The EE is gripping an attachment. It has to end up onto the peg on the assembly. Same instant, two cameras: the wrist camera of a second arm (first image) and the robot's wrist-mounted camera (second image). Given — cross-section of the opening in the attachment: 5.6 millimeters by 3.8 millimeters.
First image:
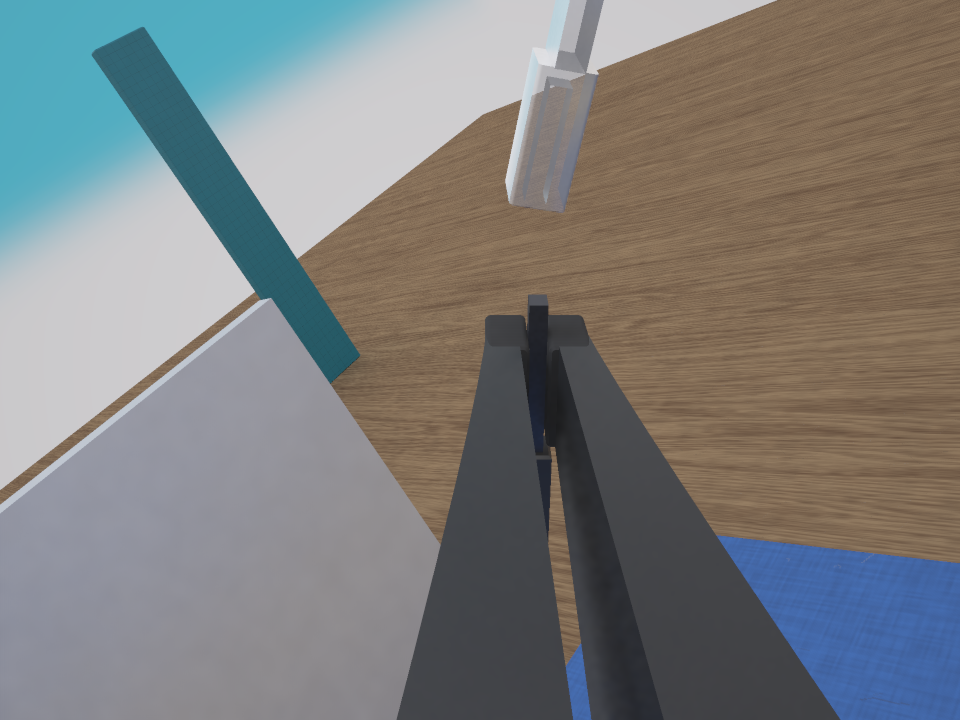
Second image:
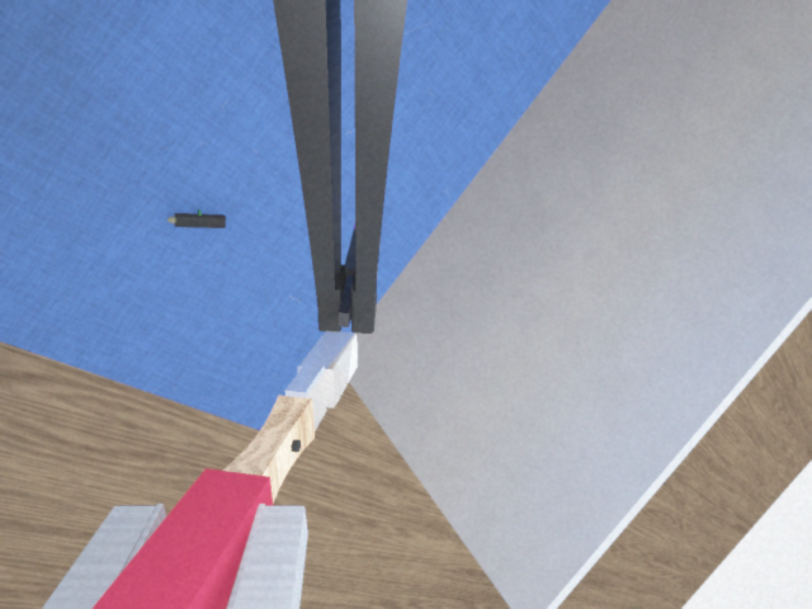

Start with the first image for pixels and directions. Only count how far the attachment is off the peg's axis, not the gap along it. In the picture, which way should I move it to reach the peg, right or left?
right
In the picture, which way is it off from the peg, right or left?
left
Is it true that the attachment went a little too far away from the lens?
No
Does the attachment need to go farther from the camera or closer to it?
Farther from the camera, by 1 mm.
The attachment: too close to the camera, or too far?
Too close
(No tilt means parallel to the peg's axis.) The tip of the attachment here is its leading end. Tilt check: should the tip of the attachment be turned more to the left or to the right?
right
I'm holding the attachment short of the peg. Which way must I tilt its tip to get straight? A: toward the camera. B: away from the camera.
A
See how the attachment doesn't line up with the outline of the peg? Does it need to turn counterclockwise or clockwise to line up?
clockwise
